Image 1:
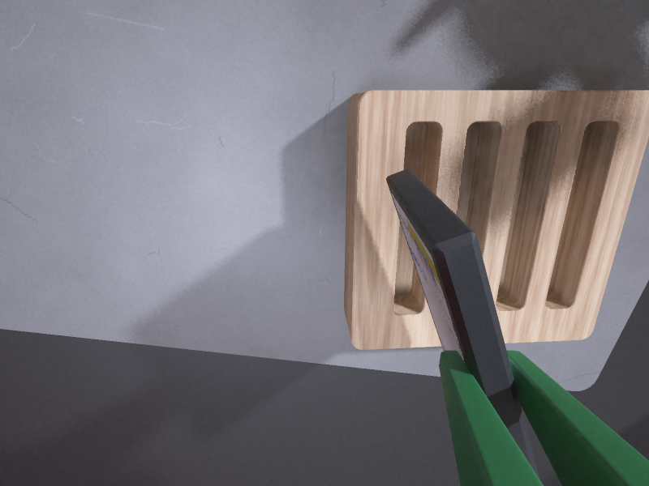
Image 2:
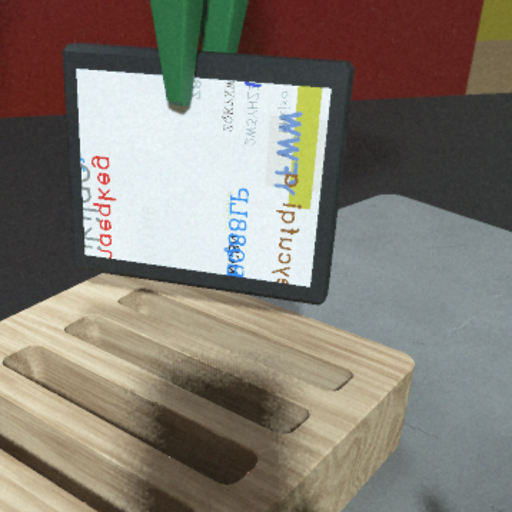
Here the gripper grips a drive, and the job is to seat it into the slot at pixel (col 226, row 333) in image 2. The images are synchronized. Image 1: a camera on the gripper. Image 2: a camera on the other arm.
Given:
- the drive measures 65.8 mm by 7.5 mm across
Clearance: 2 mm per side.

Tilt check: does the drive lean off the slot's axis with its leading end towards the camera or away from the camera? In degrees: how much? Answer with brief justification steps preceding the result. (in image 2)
If it were straight, the drive would be seen about 63° from end-on
It's seen about 67° from end-on
Its tail end leans 67 - 63 = 4° away from the camera, so its leading end points towards the camera
Answer: Towards, 4 degrees
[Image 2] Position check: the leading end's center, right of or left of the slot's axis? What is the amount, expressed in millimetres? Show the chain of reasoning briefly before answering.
Leading end at (197, 283), slot at (226, 333)
Gap along the axis ≈ 11.8 mm
Pushed straight in, it lands at (197, 323)
Its miss has a component of 29.3 px left
Scale that way ≈ 3.83 px/mm
Offset = 29.3 / 3.83 = 7.7 mm
Answer: Left, 7.7 mm
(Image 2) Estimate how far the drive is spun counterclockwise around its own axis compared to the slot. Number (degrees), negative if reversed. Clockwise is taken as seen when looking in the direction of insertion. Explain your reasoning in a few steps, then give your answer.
Across its leading end, its midline runs from (83, 266) to (321, 301)
Matched to the slot, that would run from (108, 253) to (304, 319)
So it's rolled about 21° counterclockwise
Answer: 21
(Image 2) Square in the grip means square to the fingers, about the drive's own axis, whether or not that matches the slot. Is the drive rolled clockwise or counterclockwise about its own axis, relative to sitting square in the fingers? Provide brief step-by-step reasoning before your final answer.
Across its leading end, its midline runs from (83, 266) to (321, 301)
Square in the fingers, that would run from (108, 253) to (304, 319)
So it's rolled about 21° counterclockwise
Answer: Counterclockwise
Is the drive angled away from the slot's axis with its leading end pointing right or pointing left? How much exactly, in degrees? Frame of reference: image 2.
Left, 1 degree
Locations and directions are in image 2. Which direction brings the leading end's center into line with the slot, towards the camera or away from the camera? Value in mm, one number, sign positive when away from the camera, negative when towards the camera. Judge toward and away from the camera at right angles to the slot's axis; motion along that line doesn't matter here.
-4.8
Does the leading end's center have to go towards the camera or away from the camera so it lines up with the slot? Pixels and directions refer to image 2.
Towards
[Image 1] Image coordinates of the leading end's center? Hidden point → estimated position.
(426, 265)
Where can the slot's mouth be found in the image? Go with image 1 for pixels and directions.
(415, 227)
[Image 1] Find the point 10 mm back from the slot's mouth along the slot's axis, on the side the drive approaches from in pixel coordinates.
(425, 237)
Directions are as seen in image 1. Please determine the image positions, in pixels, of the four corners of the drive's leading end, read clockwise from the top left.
(389, 178), (406, 172), (457, 337), (443, 342)
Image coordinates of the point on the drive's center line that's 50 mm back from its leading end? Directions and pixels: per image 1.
(487, 370)
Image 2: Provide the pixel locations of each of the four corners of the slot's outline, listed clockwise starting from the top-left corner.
(113, 300), (141, 286), (357, 371), (333, 393)
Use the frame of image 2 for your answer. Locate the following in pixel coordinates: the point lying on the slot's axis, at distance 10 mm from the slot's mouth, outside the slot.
(227, 299)
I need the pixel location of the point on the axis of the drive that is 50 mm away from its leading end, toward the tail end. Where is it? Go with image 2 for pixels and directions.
(203, 75)
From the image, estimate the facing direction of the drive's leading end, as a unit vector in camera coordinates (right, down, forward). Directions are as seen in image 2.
[-0.04, 0.89, 0.46]
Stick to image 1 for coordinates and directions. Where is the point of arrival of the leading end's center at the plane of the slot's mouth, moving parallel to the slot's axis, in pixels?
(415, 251)
